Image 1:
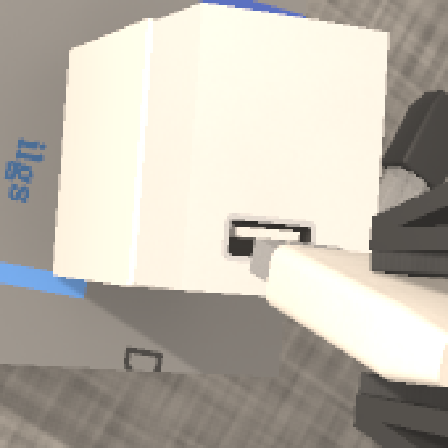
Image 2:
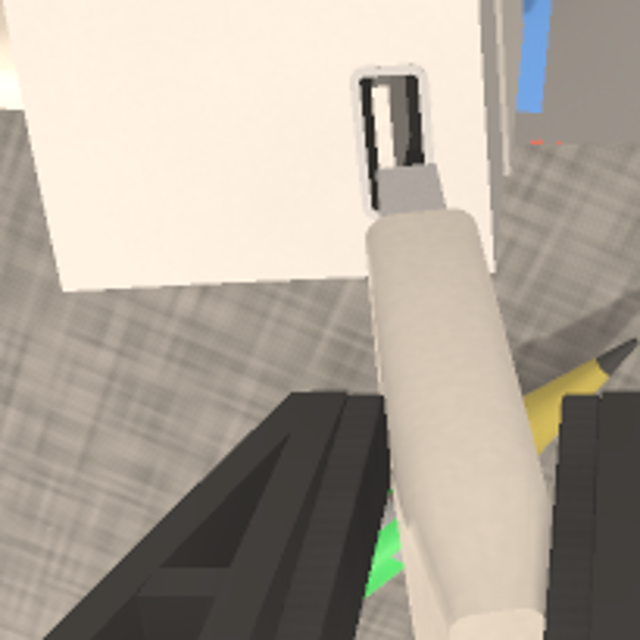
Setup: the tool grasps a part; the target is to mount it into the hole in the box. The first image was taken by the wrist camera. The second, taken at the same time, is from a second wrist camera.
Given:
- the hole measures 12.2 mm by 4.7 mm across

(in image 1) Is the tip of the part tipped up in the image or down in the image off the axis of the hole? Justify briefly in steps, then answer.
Tip at (294, 259)
30 mm back along its center line: (404, 318)
If it were straight, that would be at (417, 268)
The difference has a component of 50.2 px down in the image
At about 9.38 px/mm, that's 50.2 / 9.38 = 5.4 mm
Its back end leans asin(5.4 / 30) = 10° that way, so its tip points up in the image
=> Up
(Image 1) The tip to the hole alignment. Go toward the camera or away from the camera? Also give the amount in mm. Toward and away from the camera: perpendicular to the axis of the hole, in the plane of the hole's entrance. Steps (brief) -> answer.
Image 1: tip at (294, 259), hole at (270, 240)
Image 2: tip at (411, 235), hole at (394, 144)
Let g be the gap along the axis, d the offset away from image 1's camera, and s the offset downward in image 1
s ≈ 2.3 mm
In image 1 it looks 3.2 mm out along the axis: 0.43 g + 0.9 d - 0.01 s = 3.2
In image 2 it looks 6.4 mm out along the axis: 0.43 g - 0.85 d - 0.29 s = 6.4
Solving: g = 12.1 mm, d = -2.2 mm
=> Away, 2.2 mm
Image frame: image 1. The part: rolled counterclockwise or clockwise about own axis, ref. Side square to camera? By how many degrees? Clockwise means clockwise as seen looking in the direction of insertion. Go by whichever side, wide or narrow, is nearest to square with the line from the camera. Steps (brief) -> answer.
Across its tip, its midline runs from (291, 276) to (297, 242)
Square to the camera, that would run from (286, 275) to (302, 243)
So it's rolled about 20° counterclockwise
=> Counterclockwise, 20 degrees
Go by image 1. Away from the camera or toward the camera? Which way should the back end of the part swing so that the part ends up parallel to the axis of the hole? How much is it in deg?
Away, 2 degrees
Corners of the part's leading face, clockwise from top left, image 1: (254, 237), (339, 246), (333, 281), (248, 272)
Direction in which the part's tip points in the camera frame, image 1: [-0.23, -0.26, 0.94]
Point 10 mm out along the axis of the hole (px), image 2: (381, 199)
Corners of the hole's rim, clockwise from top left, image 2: (359, 76), (417, 73), (428, 209), (372, 211)
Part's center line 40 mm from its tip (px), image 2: (479, 587)
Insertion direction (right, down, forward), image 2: [-0.02, -0.63, 0.78]
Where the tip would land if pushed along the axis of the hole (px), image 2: (424, 165)
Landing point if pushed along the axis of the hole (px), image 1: (255, 256)
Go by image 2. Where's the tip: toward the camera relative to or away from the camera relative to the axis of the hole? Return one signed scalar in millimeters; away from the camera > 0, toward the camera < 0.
1.4
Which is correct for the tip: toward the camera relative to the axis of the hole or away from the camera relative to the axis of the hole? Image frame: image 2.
Away
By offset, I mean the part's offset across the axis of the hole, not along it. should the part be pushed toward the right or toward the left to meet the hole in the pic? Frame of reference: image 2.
toward the left
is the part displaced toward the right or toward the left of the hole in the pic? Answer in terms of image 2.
toward the right
